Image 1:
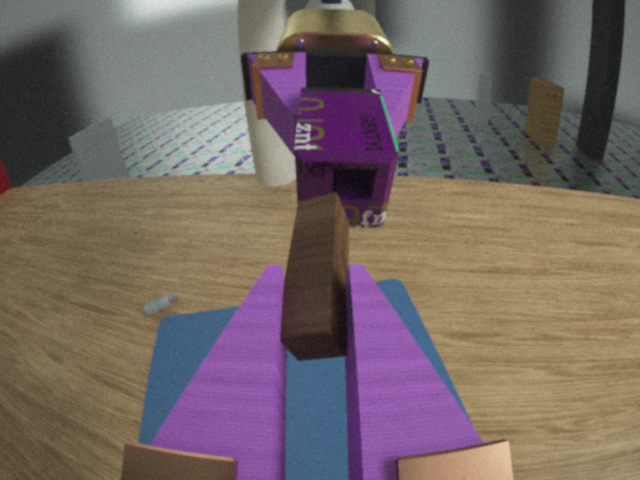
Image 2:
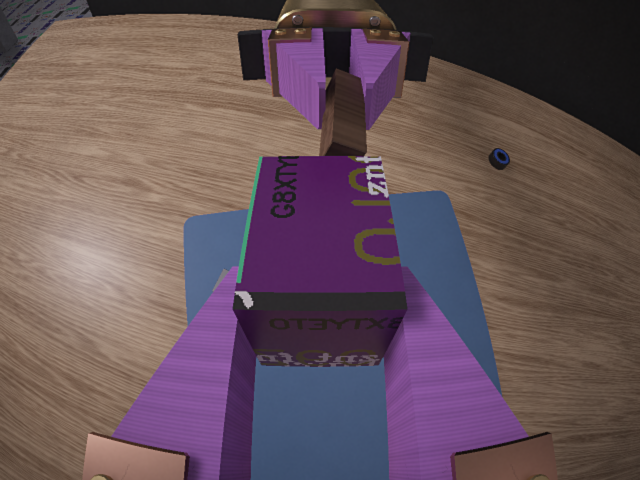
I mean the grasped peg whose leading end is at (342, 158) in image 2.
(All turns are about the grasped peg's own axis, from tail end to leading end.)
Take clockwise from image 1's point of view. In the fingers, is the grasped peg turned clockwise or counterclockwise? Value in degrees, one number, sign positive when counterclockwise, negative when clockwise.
21
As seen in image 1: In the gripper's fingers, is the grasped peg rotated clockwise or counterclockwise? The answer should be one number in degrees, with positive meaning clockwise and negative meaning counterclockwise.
-21
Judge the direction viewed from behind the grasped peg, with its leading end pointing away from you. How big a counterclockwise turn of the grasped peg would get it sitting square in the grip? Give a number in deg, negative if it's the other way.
-21
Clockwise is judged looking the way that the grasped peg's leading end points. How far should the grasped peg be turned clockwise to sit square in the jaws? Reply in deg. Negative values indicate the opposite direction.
21
